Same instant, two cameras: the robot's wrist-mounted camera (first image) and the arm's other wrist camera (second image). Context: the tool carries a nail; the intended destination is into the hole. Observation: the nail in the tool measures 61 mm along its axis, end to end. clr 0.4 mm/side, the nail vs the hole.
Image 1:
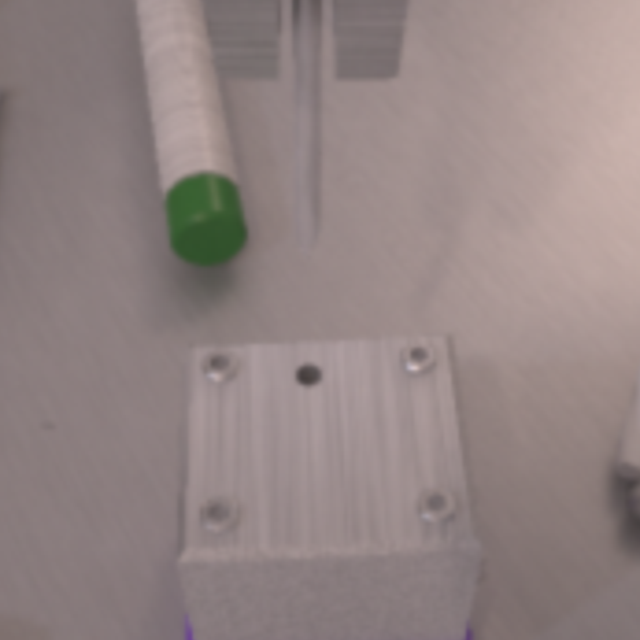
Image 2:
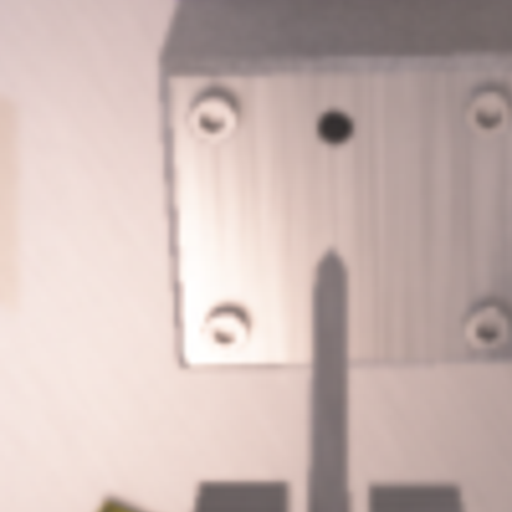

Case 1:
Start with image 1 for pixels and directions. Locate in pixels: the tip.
x=307, y=257

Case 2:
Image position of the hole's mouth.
x=308, y=375

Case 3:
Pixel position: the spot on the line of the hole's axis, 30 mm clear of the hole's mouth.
x=305, y=226

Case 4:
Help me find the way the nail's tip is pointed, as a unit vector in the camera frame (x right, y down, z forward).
[0.00, 0.74, 0.67]

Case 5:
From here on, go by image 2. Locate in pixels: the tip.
x=331, y=248

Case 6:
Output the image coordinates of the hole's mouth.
x=335, y=127

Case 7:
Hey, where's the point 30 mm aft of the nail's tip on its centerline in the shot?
x=329, y=443

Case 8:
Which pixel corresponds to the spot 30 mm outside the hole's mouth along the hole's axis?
x=328, y=257

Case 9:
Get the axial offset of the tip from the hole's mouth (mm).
25.7 mm

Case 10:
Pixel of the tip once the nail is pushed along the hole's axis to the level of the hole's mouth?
x=336, y=139

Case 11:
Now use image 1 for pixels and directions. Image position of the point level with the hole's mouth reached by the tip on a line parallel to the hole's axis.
x=310, y=382

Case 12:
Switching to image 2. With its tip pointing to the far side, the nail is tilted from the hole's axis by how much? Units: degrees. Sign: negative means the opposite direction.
-3
